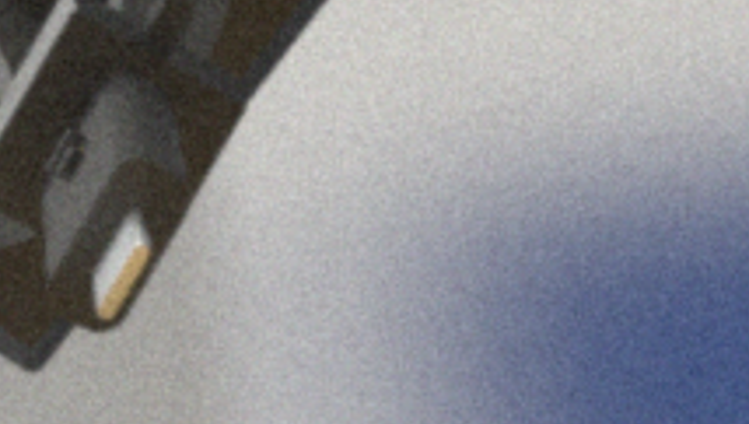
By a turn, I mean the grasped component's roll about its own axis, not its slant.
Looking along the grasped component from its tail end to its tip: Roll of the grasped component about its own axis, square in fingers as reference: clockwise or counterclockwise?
clockwise
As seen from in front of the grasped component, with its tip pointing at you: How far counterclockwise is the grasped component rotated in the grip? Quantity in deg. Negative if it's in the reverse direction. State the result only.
7.3
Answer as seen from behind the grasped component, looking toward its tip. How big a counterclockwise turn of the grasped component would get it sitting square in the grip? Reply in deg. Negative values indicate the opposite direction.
7.3
